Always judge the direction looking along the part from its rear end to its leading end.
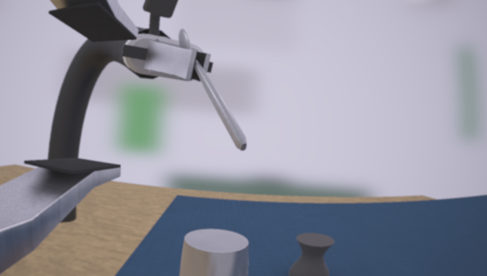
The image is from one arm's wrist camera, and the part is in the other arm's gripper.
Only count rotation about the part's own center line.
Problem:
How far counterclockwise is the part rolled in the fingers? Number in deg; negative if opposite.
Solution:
-20
